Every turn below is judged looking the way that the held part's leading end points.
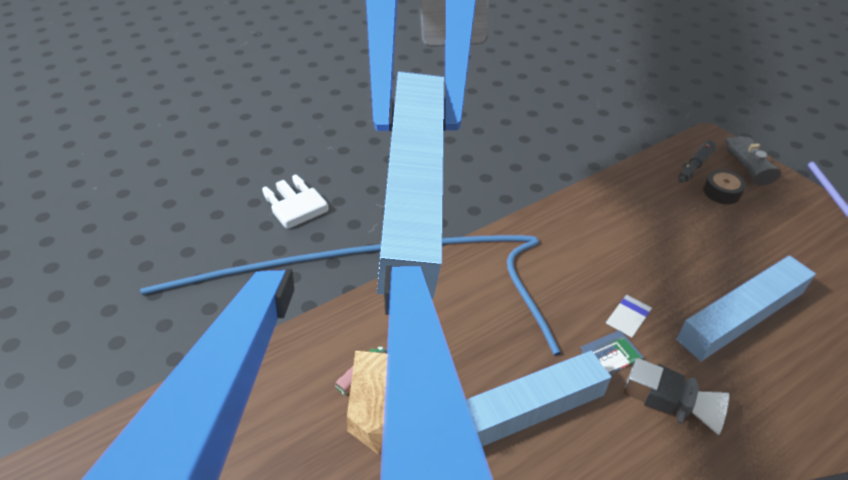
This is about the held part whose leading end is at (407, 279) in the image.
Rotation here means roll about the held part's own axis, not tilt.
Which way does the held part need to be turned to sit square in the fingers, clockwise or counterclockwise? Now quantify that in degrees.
Clockwise, 8°
